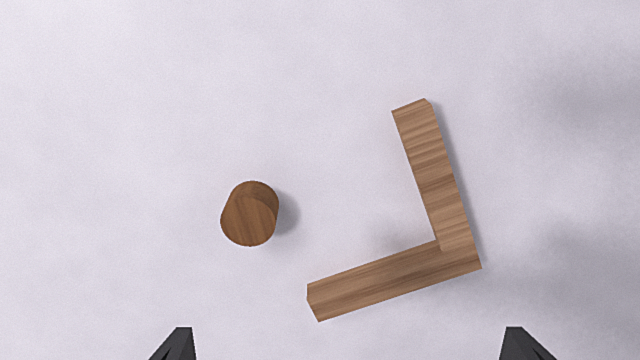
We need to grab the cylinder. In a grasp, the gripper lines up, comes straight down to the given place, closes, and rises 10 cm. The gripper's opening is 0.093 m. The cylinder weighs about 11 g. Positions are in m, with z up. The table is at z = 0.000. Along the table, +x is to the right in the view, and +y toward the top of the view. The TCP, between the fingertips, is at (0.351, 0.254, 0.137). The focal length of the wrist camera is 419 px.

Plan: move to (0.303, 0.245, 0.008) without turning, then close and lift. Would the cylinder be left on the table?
No
